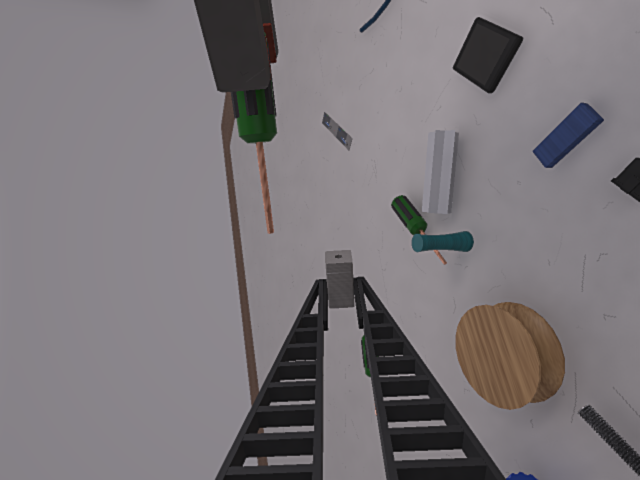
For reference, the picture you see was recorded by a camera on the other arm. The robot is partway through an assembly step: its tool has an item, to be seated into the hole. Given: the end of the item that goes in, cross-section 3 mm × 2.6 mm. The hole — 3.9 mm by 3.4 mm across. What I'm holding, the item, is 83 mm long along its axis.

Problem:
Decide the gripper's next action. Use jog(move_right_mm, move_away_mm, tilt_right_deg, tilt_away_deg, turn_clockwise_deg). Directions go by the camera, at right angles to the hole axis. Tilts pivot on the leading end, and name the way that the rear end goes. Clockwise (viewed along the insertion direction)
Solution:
jog(29.0, -3.4, 0, -11, -6)
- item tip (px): (270, 233)
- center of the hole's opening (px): (338, 256)
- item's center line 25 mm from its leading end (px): (263, 176)
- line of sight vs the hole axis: 63°
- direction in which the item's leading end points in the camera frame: [0.09, 0.97, 0.23]
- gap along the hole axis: 13.4 mm
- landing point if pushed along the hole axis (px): (274, 259)
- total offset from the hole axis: 29.2 mm
